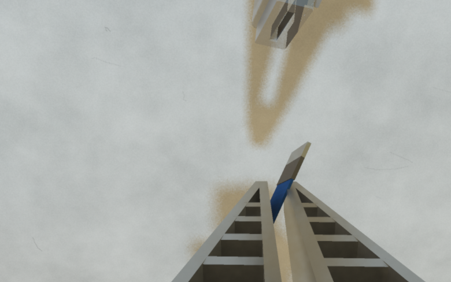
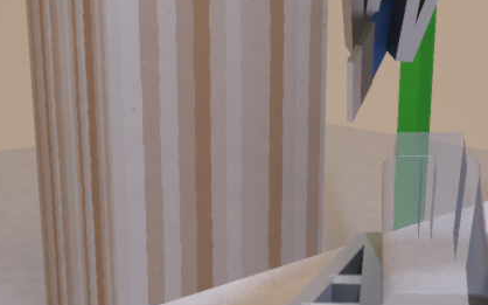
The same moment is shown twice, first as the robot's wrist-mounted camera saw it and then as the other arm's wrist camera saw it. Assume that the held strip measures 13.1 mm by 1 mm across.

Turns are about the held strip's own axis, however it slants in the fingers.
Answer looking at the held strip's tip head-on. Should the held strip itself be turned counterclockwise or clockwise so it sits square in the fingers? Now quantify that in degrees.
Clockwise, 12.6°

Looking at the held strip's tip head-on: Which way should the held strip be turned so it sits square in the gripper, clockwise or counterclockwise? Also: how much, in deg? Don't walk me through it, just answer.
Clockwise, 12.6°

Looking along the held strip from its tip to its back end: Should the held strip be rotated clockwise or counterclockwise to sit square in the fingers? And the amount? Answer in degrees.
Clockwise, 12.6°
